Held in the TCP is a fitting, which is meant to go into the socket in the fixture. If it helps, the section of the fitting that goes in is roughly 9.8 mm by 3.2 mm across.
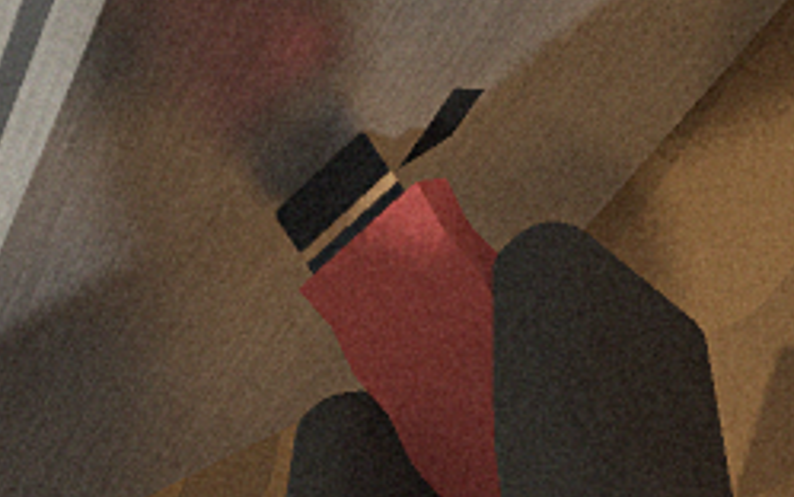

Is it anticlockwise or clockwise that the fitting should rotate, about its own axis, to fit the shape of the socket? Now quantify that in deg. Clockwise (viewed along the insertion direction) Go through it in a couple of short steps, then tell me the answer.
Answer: Across its tip, its midline runs from [286, 209] to [371, 130]
Matched to the socket, that would run from [307, 202] to [351, 136]
So it's rolled about 28° clockwise
Final answer: 28° anticlockwise

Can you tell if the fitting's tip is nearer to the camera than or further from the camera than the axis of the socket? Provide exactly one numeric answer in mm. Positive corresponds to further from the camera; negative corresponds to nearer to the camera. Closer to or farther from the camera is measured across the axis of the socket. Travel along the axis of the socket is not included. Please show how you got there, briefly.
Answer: Tip at [328, 170], socket at [446, 121]
Gap along the axis ≈ 0.2 mm
Pushed straight in, it lands at [327, 167]
Its miss has a component of 27.8 px nearer to the camera
Scale that way ≈ 3.99 px/mm
Offset = 27.8 / 3.99 = 7.0 mm
Final answer: -7.0

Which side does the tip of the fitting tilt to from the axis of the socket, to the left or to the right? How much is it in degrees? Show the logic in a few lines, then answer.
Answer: Tip at [328, 170]
10 mm back along its center line: [405, 283]
If it were straight, that would be at [401, 284]
The difference has a component of 3.8 px to the right
At about 14.26 px/mm, that's 3.8 / 14.26 = 0.3 mm
Its rear end leans asin(0.3 / 10) = 2° that way, so its tip points to the left
Final answer: 2° left

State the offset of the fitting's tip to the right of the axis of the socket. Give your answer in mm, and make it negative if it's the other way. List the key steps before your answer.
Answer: Tip at [328, 170], socket at [446, 121]
Gap along the axis ≈ 0.2 mm
Pushed straight in, it lands at [327, 167]
Its miss has a component of 124.6 px to the left
Scale that way ≈ 13.45 px/mm
Offset = 124.6 / 13.45 = 9.3 mm
Final answer: -9.3
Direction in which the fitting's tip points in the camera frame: [-0.56, -0.76, 0.34]
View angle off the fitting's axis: 74°
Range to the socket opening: 13.6 cm
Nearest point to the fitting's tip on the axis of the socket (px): [447, 124]
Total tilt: 2°
